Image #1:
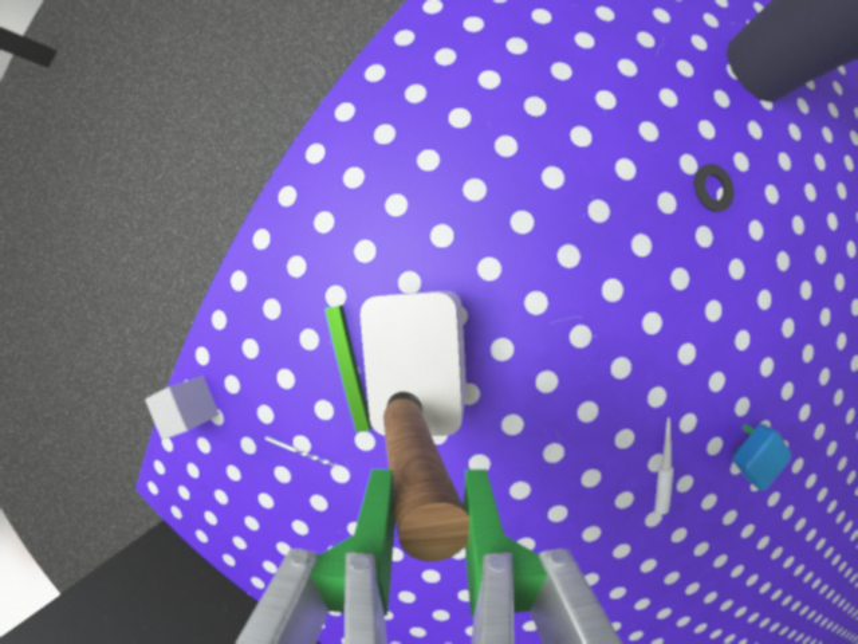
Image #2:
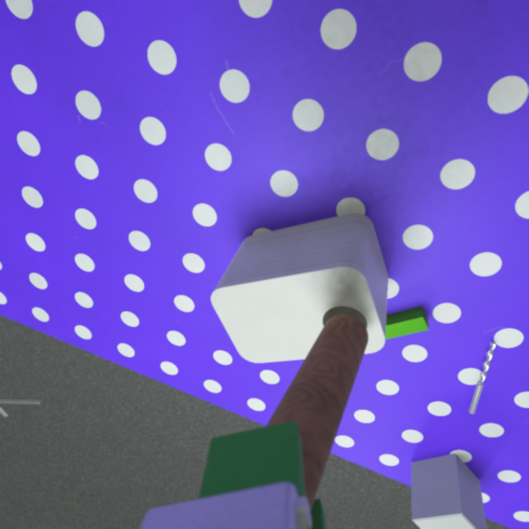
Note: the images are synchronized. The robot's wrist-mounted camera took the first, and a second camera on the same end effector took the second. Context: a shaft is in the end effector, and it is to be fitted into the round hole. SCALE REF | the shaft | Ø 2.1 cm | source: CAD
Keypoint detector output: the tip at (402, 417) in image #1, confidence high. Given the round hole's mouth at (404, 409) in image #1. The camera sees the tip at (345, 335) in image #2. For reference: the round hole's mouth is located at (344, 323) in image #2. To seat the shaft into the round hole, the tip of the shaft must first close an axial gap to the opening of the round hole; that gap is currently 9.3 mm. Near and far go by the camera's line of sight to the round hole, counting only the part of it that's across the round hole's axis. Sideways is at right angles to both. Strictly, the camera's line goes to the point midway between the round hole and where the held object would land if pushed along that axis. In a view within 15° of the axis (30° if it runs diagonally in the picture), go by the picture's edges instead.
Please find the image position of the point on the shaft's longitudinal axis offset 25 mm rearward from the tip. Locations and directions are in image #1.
(406, 433)

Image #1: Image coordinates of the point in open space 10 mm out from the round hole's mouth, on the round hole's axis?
(400, 414)

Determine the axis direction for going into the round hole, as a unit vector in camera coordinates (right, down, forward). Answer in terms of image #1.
[0.14, -0.08, 0.99]

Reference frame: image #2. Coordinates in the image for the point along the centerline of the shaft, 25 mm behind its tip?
(332, 363)

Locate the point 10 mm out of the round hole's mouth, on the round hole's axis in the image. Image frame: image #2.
(342, 337)

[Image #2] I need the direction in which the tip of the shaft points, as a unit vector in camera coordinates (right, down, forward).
[0.36, -0.30, 0.88]

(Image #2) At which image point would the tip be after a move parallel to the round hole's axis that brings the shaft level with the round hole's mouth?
(347, 322)

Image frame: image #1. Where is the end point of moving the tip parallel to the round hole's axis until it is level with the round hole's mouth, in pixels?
(405, 411)

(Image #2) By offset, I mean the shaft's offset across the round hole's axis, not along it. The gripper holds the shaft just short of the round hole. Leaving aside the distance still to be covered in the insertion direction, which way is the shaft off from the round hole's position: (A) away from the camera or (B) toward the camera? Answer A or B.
B

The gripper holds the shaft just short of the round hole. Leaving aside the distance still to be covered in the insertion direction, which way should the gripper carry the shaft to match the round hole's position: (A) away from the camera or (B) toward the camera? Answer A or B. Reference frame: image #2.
A

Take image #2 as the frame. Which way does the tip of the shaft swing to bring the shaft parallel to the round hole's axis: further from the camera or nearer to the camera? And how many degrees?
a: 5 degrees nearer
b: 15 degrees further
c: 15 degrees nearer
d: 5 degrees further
c

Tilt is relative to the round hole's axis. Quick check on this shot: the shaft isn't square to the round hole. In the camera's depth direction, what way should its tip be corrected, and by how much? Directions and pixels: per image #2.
Toward the camera, 15°

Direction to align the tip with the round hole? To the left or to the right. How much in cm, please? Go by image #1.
0.14 cm left
